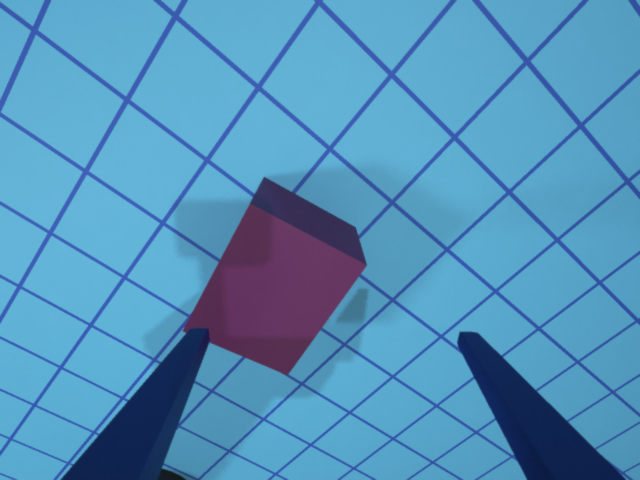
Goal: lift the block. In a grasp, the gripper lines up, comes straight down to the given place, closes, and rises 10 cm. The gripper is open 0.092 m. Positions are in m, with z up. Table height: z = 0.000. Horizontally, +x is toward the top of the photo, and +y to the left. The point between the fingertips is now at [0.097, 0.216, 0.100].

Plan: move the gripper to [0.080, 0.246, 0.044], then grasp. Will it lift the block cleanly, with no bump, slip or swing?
Yes
